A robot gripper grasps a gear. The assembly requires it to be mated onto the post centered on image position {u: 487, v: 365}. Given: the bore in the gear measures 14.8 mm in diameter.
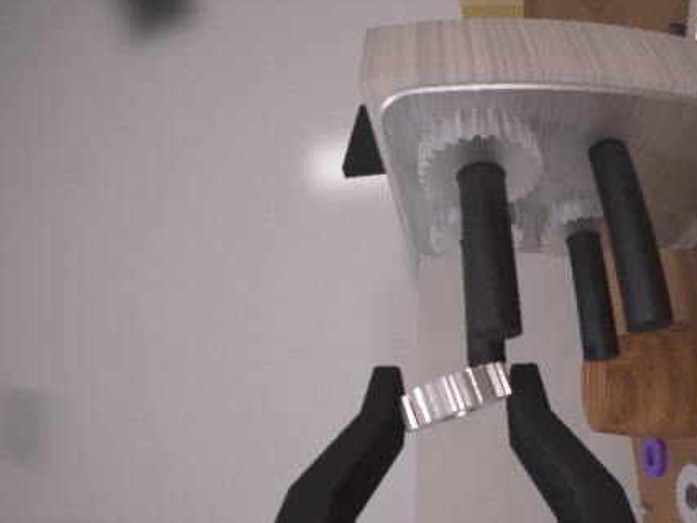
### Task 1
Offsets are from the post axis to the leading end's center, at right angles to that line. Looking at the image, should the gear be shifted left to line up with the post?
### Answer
No

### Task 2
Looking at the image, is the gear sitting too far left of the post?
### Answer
Yes

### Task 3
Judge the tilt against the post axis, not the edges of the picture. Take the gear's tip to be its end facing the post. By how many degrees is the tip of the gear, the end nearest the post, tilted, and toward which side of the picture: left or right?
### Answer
17.8° to the left
